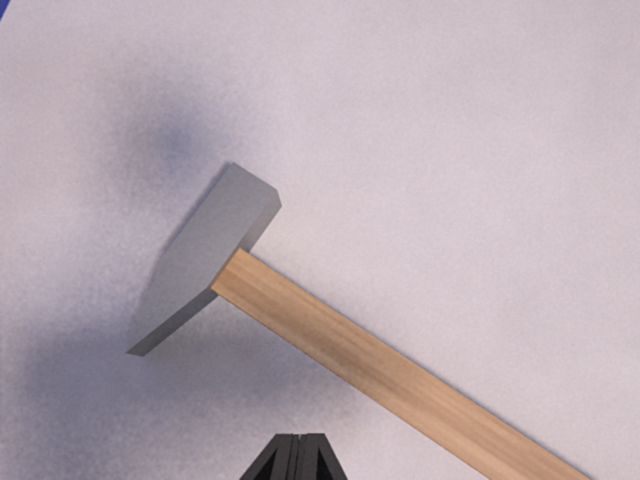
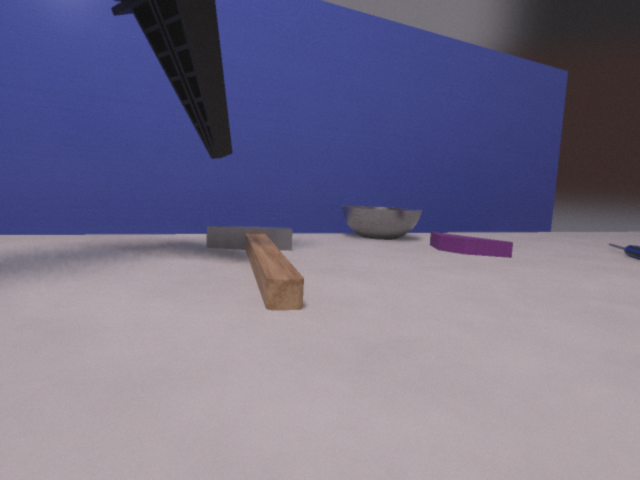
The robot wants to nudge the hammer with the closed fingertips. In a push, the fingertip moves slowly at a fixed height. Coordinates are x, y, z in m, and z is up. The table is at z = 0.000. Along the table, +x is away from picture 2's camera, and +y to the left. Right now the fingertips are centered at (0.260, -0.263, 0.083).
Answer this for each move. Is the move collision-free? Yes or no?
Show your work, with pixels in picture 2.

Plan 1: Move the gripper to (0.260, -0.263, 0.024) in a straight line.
Path of the gripper's tip: (222, 156) to (220, 230)
Height above the table: 0.083 m to 0.024 m
Nothing is in the way.
Answer: Yes
